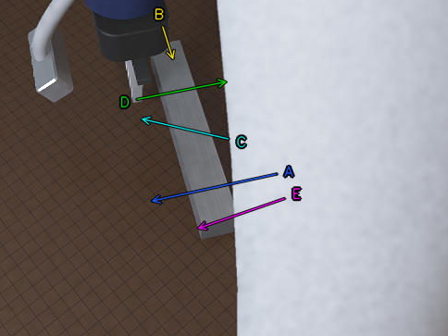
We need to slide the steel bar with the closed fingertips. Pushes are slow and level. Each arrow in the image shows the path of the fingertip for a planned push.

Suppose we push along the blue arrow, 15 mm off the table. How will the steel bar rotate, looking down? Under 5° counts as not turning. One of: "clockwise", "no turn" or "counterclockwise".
clockwise
